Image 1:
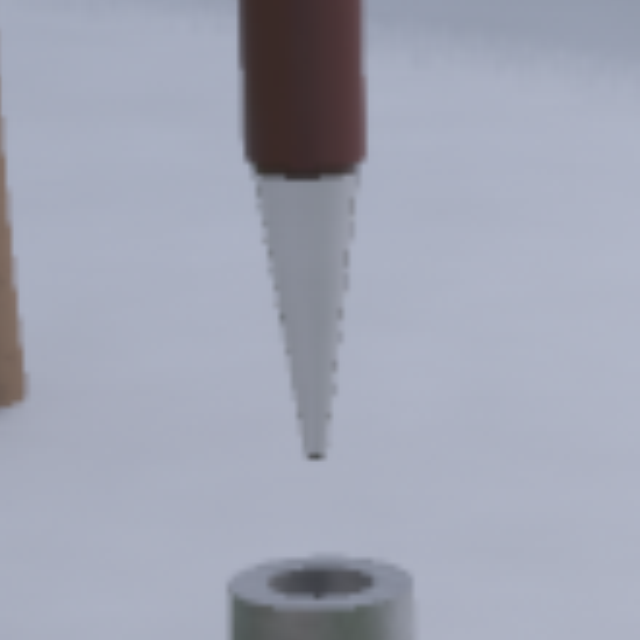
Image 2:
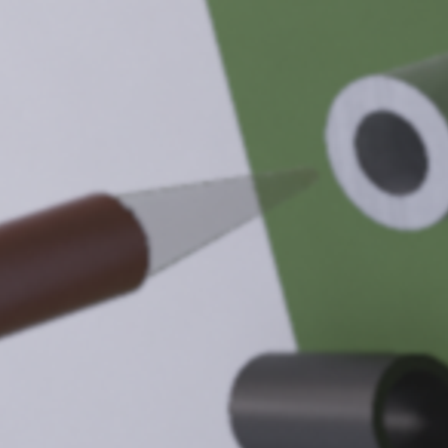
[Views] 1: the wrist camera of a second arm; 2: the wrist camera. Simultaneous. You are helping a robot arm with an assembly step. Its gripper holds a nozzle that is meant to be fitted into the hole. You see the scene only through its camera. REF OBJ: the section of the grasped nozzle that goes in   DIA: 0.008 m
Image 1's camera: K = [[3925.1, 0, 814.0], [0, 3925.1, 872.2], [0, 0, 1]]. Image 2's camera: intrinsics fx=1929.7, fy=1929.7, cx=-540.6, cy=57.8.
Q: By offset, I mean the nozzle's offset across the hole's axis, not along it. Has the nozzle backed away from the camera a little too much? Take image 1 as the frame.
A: No
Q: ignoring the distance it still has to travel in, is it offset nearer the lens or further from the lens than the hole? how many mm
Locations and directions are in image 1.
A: nearer the lens, 0.8 mm
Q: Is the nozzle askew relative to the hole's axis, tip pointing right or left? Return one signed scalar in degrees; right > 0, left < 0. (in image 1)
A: 0
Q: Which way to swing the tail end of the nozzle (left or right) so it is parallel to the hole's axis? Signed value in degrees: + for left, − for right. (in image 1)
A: 0
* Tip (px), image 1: (315, 457)
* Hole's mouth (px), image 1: (321, 582)
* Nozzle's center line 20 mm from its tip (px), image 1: (306, 199)
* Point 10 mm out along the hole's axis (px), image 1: (317, 458)
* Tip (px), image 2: (312, 174)
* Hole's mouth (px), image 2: (390, 153)
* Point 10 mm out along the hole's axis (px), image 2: (310, 179)
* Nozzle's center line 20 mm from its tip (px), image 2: (140, 233)
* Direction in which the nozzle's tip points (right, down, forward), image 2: [0.90, -0.23, 0.36]
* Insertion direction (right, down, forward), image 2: [0.90, -0.22, 0.37]
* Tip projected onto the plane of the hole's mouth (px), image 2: (395, 147)
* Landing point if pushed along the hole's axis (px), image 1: (320, 585)
